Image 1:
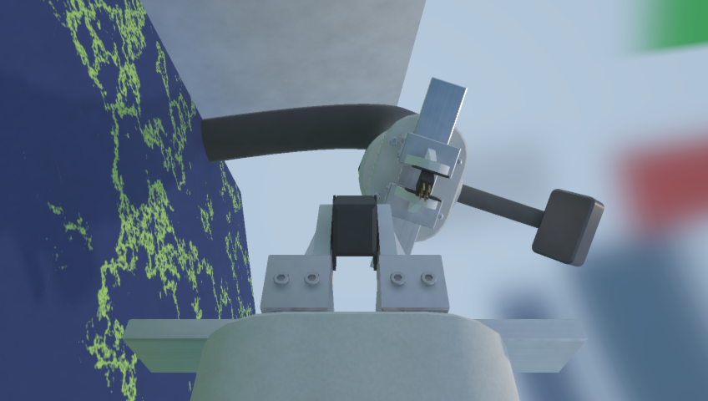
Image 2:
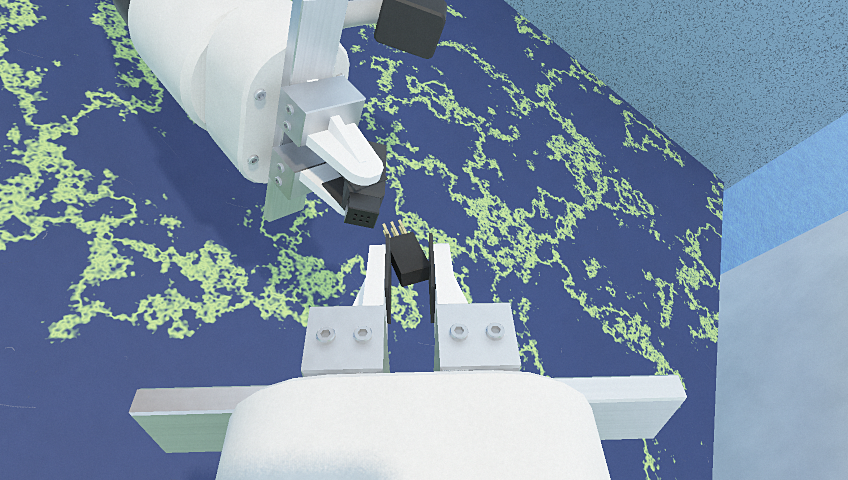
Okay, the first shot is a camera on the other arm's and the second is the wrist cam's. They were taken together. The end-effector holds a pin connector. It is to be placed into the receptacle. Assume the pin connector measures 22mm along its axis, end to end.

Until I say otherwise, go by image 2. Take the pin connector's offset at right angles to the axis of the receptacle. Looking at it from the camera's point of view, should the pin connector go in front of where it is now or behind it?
behind
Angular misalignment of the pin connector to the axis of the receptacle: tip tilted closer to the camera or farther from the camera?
Farther
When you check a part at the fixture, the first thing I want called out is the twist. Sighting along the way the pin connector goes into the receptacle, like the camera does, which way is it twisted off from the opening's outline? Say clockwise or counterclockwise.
counterclockwise
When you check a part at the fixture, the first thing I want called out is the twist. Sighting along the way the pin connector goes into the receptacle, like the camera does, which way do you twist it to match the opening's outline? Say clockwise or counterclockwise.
clockwise
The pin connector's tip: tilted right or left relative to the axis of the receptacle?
Left
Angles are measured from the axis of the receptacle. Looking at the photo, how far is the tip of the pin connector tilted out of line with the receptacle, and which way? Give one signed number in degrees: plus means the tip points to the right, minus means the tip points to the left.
-18.7°
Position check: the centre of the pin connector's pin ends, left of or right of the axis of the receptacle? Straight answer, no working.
Right
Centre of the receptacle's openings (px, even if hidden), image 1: (354, 213)
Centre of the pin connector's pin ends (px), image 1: (424, 195)
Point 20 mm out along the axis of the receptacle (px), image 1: (354, 207)
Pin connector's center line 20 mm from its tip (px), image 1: (424, 180)
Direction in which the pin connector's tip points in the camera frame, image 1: [-0.15, 0.39, -0.91]
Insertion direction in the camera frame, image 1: [0.00, 0.10, -0.99]
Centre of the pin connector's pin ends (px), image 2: (391, 225)
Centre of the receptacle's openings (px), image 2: (361, 218)
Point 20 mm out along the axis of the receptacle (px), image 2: (358, 258)
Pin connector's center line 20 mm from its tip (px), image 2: (413, 271)
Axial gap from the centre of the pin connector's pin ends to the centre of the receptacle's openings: 30.6 mm
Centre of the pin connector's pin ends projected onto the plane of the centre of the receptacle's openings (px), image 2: (393, 161)
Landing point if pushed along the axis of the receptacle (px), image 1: (437, 202)
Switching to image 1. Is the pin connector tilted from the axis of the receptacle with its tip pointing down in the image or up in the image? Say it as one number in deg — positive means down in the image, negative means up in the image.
17.1
